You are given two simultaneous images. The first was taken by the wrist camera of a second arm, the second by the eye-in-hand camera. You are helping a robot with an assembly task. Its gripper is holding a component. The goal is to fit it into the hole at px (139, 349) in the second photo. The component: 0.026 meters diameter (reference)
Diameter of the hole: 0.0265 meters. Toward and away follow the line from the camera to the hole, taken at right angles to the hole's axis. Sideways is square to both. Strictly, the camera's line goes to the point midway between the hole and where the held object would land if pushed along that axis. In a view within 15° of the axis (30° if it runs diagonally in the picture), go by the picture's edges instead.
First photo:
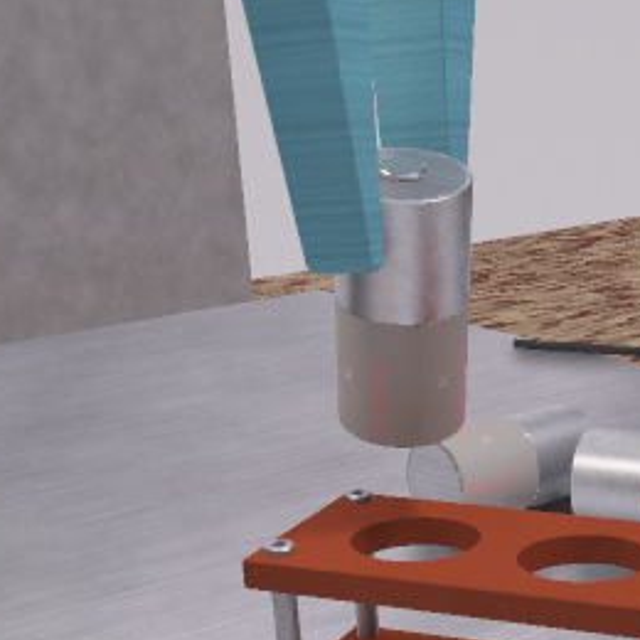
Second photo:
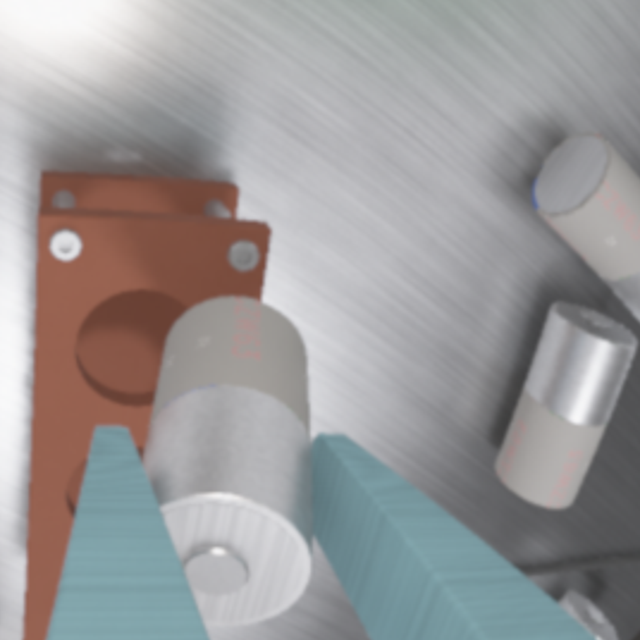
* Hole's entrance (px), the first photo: x=415, y=538
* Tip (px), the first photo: x=401, y=416
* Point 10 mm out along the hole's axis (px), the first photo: x=412, y=490
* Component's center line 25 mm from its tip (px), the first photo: x=402, y=301
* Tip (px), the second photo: x=236, y=358
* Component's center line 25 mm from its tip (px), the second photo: x=229, y=448
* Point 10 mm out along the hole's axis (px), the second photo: x=144, y=372
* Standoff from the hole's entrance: 20.2 mm
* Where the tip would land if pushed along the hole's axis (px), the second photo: x=217, y=314
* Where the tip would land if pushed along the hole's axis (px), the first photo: x=407, y=511

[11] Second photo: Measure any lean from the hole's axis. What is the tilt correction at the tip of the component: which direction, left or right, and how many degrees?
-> Left, 14°

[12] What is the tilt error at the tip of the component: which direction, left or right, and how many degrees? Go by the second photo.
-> Right, 14°

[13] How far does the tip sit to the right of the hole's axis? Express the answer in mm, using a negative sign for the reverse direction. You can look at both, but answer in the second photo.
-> 17.2

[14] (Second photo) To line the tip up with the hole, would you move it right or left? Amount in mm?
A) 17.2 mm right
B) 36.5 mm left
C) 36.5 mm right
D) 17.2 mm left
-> D

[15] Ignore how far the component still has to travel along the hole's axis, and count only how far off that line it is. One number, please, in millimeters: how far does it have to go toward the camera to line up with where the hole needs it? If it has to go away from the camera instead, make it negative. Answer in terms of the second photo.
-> -2.6 mm

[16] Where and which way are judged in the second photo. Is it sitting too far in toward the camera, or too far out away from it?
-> Too far in toward the camera

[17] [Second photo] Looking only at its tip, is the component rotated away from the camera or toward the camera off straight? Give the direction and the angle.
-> Toward the camera, 4°

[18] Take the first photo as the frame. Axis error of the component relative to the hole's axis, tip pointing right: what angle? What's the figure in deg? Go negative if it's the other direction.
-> -3

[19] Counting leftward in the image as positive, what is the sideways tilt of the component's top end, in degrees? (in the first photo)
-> -3°

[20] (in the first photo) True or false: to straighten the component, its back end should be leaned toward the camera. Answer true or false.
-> false
